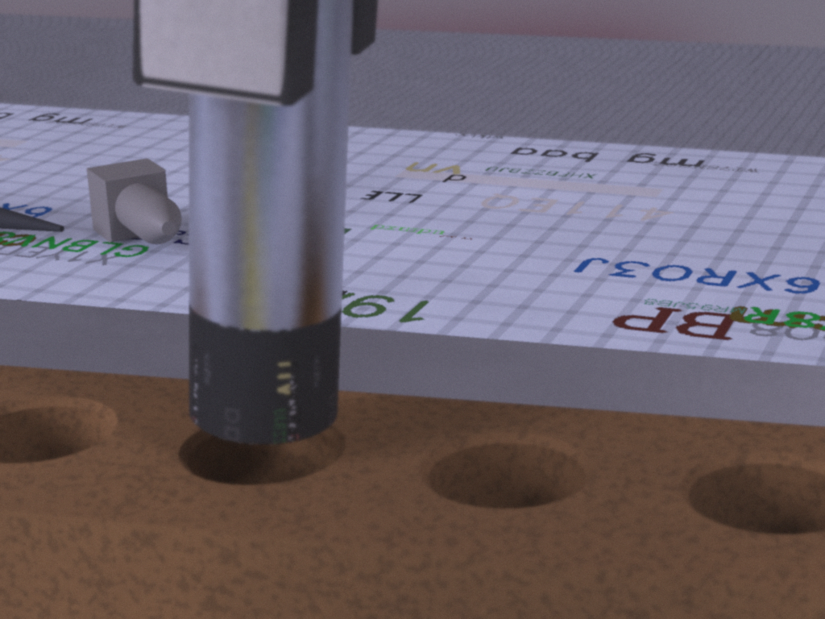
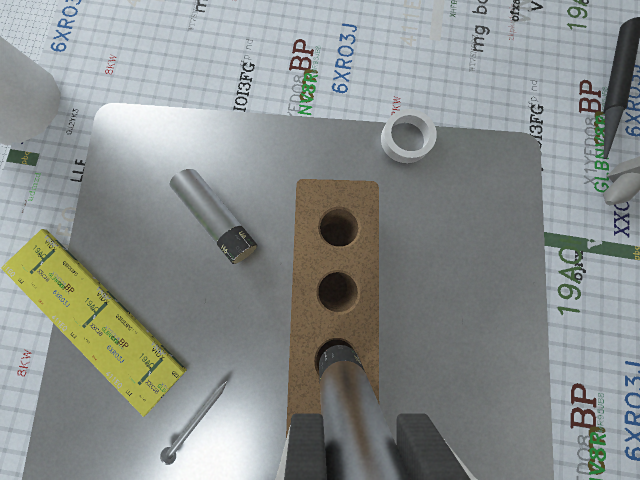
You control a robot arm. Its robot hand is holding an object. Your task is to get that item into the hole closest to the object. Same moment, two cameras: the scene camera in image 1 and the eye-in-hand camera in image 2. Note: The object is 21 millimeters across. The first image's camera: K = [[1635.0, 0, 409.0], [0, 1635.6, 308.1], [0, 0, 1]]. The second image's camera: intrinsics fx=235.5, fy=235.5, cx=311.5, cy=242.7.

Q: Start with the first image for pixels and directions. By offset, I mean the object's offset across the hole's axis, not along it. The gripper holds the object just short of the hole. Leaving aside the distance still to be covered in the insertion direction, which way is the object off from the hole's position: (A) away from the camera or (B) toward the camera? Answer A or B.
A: A

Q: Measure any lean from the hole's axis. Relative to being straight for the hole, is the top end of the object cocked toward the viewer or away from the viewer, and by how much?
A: Toward the viewer, 2.1°

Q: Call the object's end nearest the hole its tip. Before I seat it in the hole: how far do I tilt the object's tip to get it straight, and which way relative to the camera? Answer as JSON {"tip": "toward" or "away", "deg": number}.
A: {"tip": "toward", "deg": 2.1}

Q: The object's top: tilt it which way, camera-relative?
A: Away from the camera.

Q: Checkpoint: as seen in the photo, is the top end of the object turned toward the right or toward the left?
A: right

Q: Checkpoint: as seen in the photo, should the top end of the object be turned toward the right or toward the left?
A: left

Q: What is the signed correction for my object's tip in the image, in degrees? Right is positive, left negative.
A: 4.8°
